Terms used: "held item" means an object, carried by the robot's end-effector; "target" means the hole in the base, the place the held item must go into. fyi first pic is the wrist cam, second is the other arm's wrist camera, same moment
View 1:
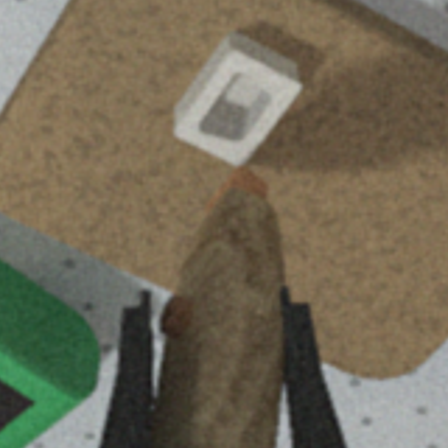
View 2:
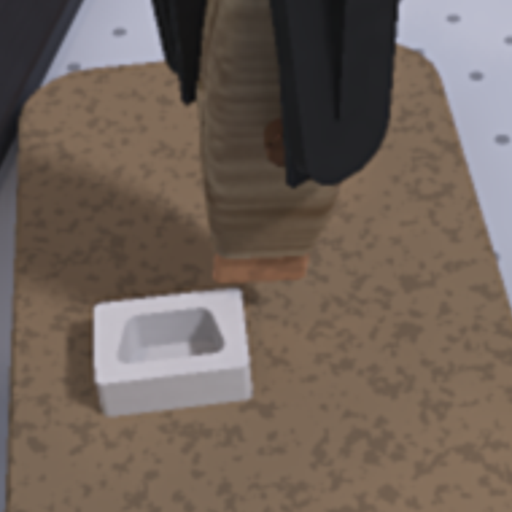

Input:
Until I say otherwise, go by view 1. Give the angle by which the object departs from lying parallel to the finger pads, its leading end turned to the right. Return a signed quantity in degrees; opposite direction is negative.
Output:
8
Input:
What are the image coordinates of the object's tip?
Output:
(238, 192)
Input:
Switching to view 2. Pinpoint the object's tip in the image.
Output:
(256, 263)
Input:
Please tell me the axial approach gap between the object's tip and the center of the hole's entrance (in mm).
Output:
2.5 mm
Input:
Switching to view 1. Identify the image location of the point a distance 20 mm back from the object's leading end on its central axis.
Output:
(226, 310)
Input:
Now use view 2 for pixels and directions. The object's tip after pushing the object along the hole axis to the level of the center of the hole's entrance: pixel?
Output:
(258, 279)
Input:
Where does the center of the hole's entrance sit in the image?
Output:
(170, 334)
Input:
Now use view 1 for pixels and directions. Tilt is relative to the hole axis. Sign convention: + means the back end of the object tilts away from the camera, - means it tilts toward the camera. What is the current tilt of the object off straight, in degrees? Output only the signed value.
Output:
+5
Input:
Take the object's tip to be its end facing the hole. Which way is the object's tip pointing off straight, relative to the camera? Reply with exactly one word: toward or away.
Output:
toward
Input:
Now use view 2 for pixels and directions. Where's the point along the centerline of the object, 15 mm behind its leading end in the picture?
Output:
(270, 164)
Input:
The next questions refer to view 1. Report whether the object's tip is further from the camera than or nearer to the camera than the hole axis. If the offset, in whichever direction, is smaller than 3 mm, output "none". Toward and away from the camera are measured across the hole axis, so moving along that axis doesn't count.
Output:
Further
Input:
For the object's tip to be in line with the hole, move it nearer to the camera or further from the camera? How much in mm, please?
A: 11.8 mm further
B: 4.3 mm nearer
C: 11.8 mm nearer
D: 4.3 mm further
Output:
C
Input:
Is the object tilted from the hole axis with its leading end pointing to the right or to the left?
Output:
Right
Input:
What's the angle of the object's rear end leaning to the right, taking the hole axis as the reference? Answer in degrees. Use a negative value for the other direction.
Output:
-8
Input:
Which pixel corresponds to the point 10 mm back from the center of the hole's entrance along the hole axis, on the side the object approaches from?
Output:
(240, 155)
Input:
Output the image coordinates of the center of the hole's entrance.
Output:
(236, 110)
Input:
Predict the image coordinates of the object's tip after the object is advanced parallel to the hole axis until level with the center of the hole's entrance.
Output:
(237, 180)
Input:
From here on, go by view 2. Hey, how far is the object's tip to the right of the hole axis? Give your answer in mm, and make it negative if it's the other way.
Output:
10.0
